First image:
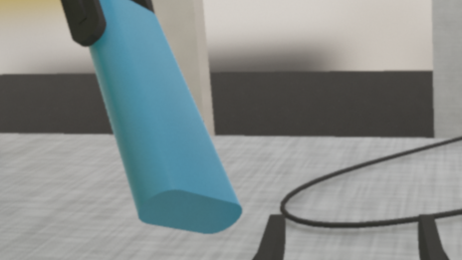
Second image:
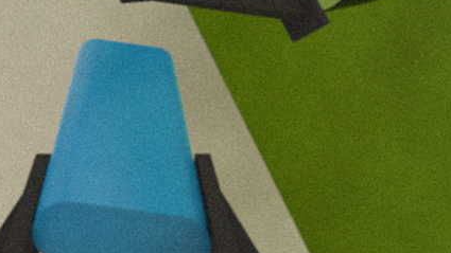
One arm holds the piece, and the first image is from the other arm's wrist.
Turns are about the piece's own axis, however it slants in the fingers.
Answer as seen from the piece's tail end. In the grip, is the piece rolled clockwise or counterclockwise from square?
clockwise

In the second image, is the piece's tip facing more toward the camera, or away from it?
away
